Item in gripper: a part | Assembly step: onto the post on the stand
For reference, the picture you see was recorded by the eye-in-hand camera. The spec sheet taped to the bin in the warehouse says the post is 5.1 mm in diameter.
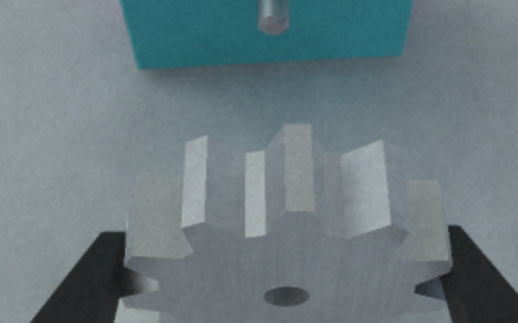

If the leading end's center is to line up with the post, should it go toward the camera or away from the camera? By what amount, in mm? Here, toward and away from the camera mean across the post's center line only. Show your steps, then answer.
Leading end at x=284, y=218, post at x=273, y=29
Gap along the axis ≈ 32.0 mm
Pushed straight on, it lands at x=272, y=35
Its miss has a component of 6.0 px away from the camera
Scale that way ≈ 3.45 px/mm
Offset = 6.0 / 3.45 = 1.7 mm
Final answer: toward, 1.7 mm

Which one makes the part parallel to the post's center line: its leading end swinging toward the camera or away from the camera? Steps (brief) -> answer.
Leading end at x=284, y=218
10 mm back along its center line: x=286, y=280
If it were straight, that would be at x=289, y=284
The difference has a component of 3.2 px toward the camera
At about 2.15 px/mm, that's 3.2 / 2.15 = 1.5 mm
Its tail end leans asin(1.5 / 10) = 9° that way, so its leading end points away from the camera
Final answer: toward

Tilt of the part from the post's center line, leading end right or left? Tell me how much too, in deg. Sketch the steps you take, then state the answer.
Leading end at x=284, y=218
10 mm back along its center line: x=286, y=280
If it were straight, that would be at x=289, y=284
The difference has a component of 2.9 px left
At about 7.15 px/mm, that's 2.9 / 7.15 = 0.4 mm
Its tail end leans asin(0.4 / 10) = 2° that way, so its leading end points right
Final answer: right, 2 degrees
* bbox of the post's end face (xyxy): [263, 22, 284, 35]
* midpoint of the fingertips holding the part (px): x=280, y=242
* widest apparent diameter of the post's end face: 22 px
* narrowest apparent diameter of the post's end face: 12 px
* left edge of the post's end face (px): x=263, y=29
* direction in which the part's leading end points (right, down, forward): [-0.02, -0.79, 0.61]
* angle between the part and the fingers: 29 degrees
